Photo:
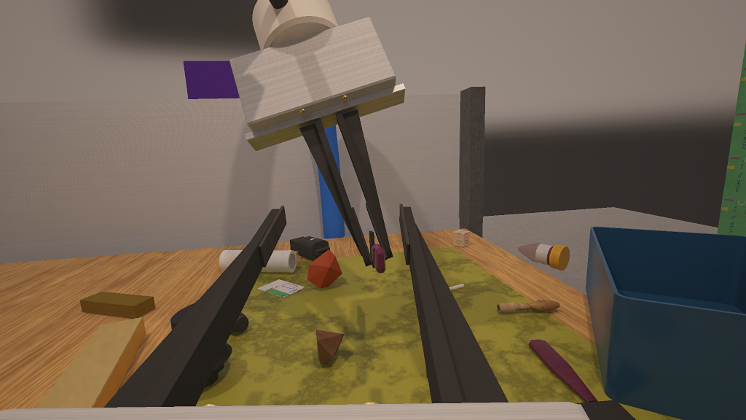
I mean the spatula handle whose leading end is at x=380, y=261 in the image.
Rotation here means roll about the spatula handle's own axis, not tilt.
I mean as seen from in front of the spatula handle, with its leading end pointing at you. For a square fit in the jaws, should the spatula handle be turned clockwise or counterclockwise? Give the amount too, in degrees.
16° counterclockwise
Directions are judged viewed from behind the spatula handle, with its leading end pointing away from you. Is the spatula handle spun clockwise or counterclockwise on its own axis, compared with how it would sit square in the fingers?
Counterclockwise
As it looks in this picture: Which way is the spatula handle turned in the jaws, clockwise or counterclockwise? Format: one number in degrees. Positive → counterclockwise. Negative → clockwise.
-16
